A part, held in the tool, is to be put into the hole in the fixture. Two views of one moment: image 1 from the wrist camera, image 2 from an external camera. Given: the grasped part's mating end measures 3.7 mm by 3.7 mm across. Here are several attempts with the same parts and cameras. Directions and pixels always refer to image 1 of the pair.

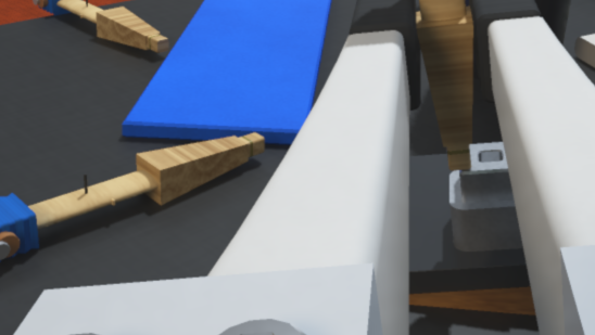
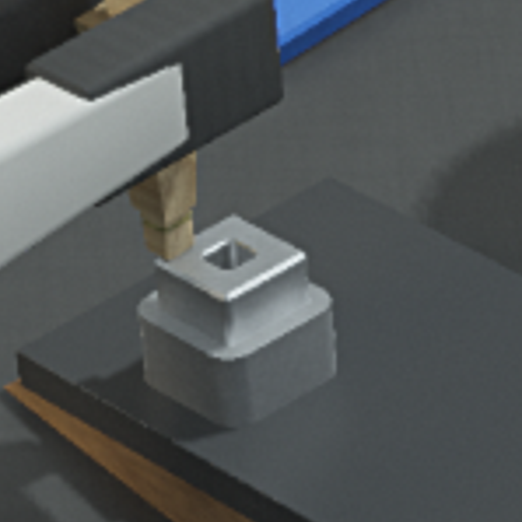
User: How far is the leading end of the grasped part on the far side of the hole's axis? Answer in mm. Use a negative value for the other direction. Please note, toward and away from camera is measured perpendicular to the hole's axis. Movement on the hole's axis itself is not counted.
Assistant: -3

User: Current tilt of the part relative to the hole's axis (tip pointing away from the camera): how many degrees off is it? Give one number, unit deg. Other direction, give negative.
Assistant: 3
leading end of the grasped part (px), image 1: [460, 164]
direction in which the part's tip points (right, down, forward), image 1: [0.12, 0.92, 0.37]

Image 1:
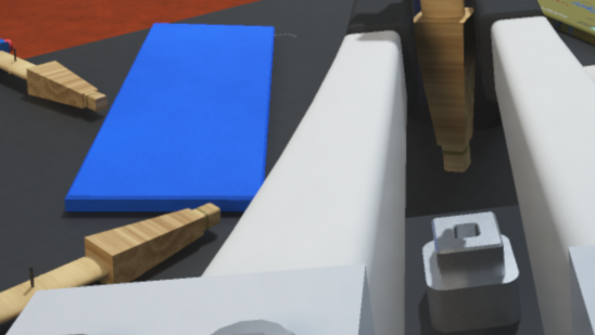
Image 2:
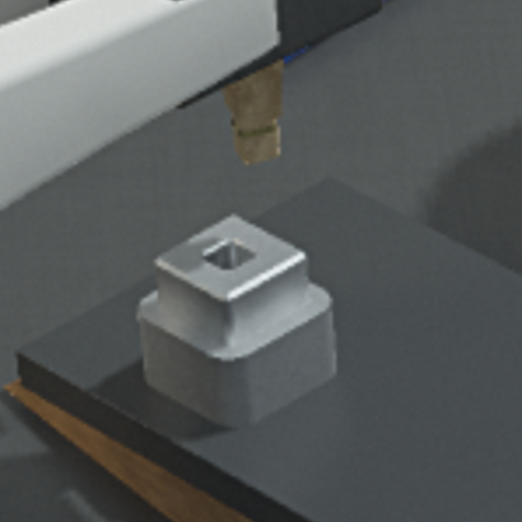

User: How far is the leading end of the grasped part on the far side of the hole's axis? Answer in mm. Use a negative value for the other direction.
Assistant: 5

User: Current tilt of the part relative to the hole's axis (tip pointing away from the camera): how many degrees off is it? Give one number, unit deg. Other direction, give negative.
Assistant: 0
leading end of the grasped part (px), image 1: [457, 166]
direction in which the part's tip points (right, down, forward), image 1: [0.10, 0.94, 0.33]

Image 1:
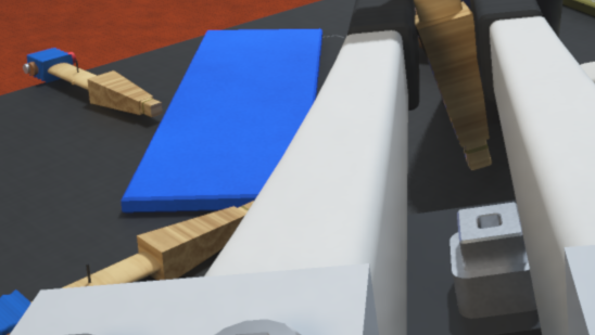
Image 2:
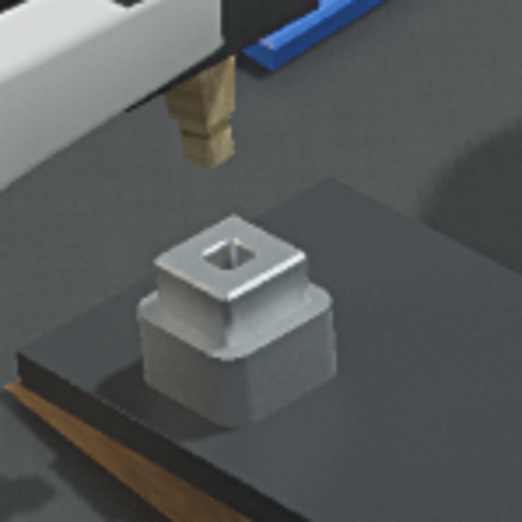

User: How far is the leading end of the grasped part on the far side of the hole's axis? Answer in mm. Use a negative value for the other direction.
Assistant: -1

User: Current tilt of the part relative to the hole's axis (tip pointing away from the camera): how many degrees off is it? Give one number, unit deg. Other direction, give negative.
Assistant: 0
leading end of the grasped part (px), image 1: [479, 163]
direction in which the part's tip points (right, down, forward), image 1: [0.25, 0.92, 0.31]

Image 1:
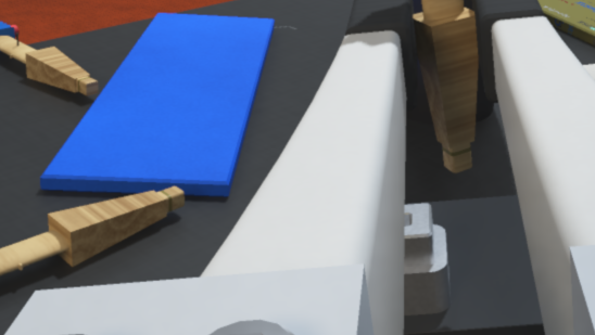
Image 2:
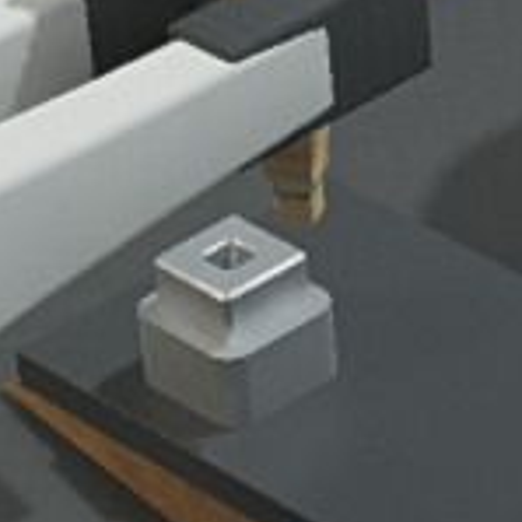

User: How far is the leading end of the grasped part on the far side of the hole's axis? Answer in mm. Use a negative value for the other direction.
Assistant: 0

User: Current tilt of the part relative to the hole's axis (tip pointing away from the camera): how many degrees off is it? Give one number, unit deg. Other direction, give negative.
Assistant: 0
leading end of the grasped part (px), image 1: [458, 166]
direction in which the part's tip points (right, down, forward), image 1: [0.10, 0.94, 0.33]

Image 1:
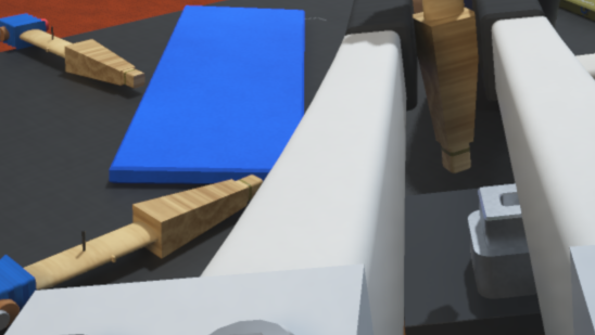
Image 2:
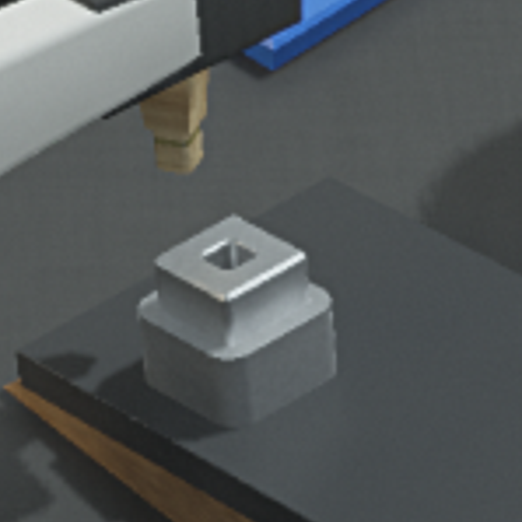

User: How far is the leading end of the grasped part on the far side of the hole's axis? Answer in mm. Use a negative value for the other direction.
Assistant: 1

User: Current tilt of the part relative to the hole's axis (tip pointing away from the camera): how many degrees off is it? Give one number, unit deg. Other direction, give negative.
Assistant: 0
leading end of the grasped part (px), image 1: [456, 166]
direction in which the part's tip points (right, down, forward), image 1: [0.09, 0.94, 0.33]
